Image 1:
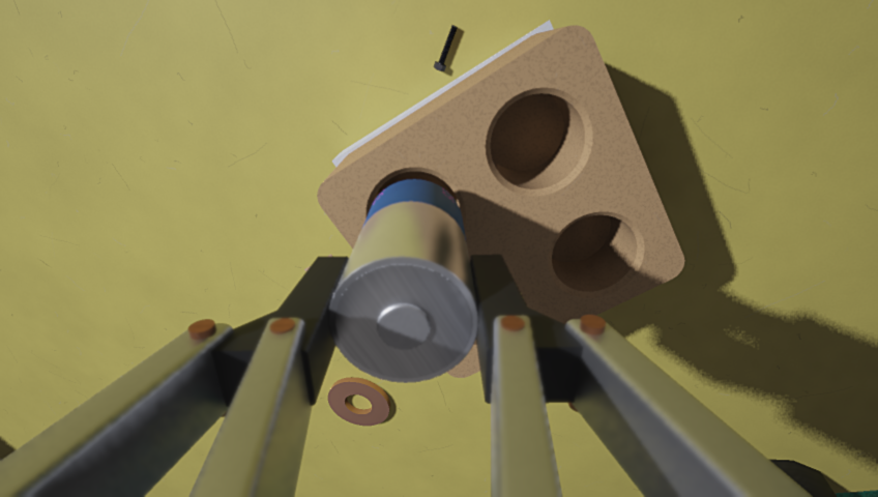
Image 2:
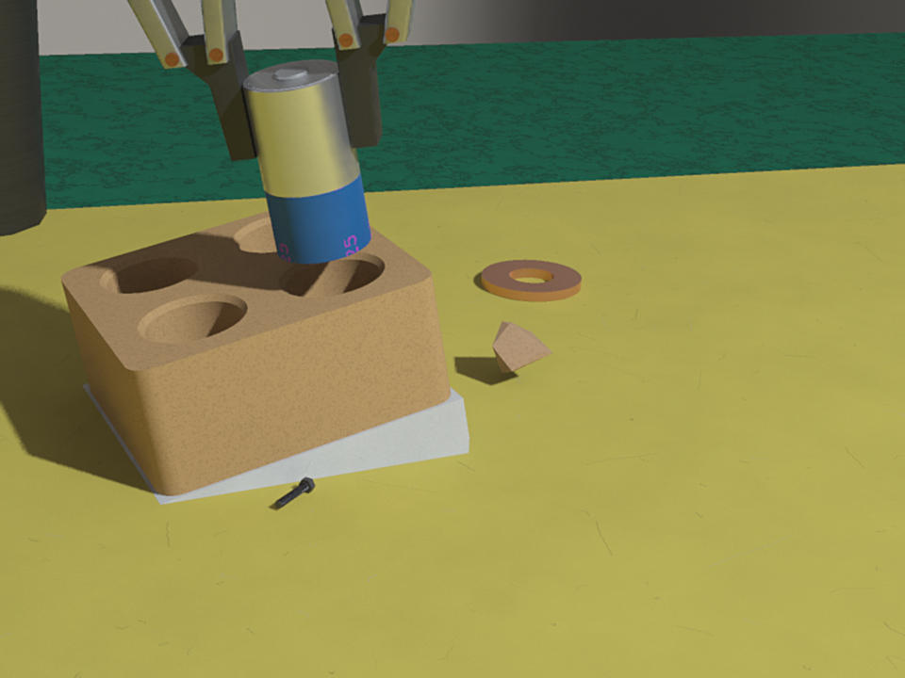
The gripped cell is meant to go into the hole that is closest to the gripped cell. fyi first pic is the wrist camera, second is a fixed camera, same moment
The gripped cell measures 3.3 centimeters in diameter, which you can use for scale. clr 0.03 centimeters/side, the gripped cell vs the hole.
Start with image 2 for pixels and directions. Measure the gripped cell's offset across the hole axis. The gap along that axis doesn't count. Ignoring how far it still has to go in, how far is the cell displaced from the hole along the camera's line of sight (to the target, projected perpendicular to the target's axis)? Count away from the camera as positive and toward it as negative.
-0.9 mm
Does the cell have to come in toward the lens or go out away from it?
out
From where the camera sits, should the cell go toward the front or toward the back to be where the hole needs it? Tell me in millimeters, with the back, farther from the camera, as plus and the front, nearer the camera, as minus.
+0.9 mm
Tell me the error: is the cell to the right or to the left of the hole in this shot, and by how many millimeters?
To the left, 0.6 millimeters
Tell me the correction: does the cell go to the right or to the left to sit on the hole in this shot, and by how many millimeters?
To the right, 0.6 millimeters
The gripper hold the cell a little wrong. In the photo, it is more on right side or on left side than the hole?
Left side
